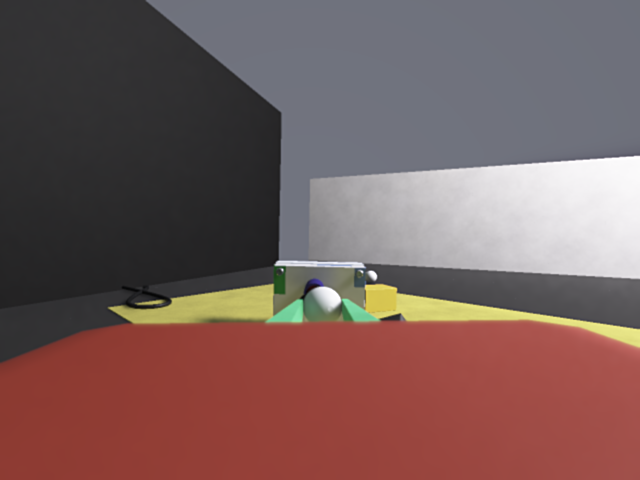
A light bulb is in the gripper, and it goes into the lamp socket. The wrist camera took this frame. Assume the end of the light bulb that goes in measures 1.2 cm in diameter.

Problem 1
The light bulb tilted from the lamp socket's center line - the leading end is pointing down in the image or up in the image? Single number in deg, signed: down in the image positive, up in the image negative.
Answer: 6
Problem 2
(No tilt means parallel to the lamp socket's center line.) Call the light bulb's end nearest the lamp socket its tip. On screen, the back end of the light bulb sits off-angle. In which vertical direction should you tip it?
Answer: Down
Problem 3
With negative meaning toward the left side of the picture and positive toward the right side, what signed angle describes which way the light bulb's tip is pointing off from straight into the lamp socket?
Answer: -24°
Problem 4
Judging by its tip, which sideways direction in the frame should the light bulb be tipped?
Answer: Right
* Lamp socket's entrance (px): (313, 293)
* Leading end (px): (306, 302)
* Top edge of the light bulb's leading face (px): (306, 293)
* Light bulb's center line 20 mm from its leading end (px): (318, 305)
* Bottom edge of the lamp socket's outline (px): (313, 301)
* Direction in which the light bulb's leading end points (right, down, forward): [-0.37, 0.09, 0.93]
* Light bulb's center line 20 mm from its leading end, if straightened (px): (305, 309)
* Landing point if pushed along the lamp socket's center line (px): (308, 293)
